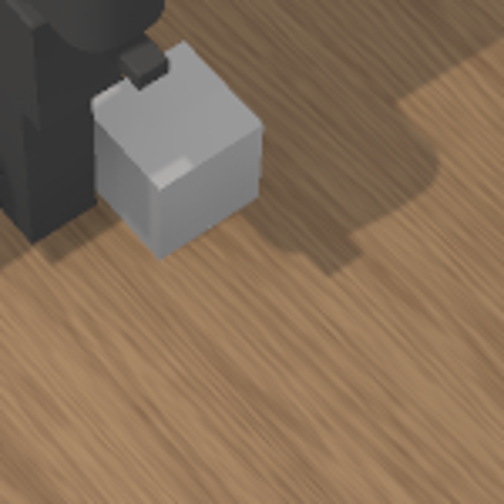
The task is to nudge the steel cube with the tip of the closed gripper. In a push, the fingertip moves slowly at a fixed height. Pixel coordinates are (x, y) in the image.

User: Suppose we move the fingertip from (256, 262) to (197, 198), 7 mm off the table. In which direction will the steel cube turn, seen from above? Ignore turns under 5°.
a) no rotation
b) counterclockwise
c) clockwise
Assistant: a
